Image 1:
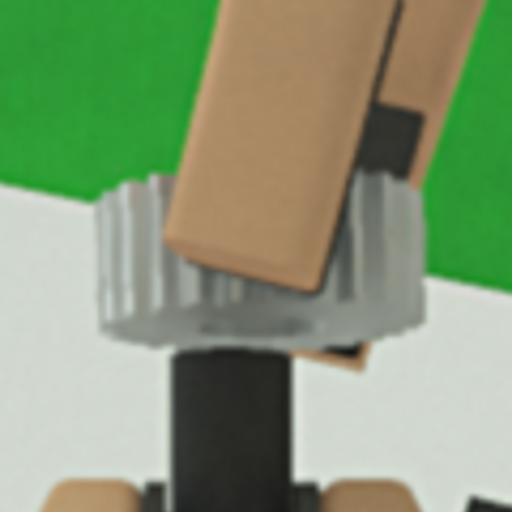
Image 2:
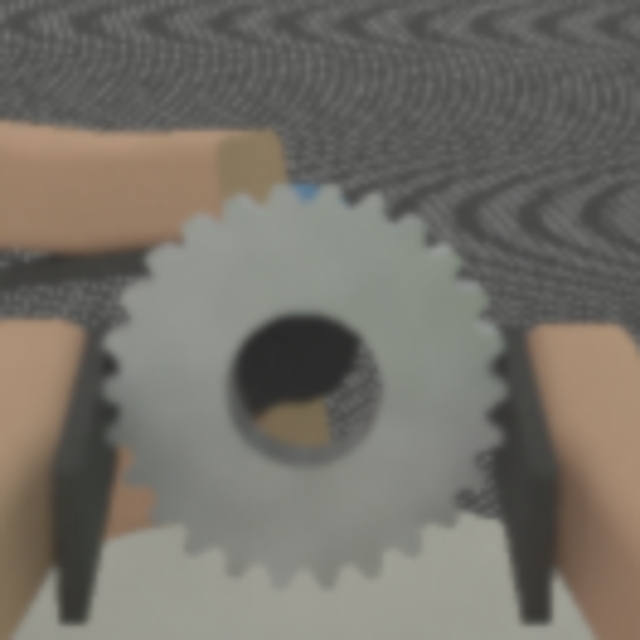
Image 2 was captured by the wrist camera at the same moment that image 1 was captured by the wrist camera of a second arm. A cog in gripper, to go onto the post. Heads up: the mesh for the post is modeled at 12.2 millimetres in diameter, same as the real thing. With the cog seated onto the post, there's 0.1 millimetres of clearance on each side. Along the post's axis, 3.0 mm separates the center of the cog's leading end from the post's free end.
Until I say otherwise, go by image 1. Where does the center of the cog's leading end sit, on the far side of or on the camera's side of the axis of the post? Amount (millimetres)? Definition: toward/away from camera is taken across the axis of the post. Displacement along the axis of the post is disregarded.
Far side, 1 mm
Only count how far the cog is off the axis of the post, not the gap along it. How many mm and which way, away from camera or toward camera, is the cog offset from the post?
1 mm away from the camera.
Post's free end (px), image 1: [231, 357]
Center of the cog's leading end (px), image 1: [262, 328]
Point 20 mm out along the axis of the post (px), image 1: [231, 154]
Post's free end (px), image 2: [290, 336]
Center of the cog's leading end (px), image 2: [307, 373]
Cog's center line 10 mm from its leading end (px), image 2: [304, 387]
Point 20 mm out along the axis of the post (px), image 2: [287, 367]
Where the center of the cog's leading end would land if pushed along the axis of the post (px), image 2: [307, 368]
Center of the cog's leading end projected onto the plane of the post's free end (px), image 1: [262, 358]
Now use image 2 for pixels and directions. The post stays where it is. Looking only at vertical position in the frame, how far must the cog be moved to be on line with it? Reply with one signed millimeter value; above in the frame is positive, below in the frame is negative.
+3 mm
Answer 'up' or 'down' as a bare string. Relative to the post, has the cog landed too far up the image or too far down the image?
down
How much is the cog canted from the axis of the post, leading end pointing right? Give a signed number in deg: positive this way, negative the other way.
1
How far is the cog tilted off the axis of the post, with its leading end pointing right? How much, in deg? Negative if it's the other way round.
1
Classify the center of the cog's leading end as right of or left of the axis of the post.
Right
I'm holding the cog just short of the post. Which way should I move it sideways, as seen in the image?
Left.
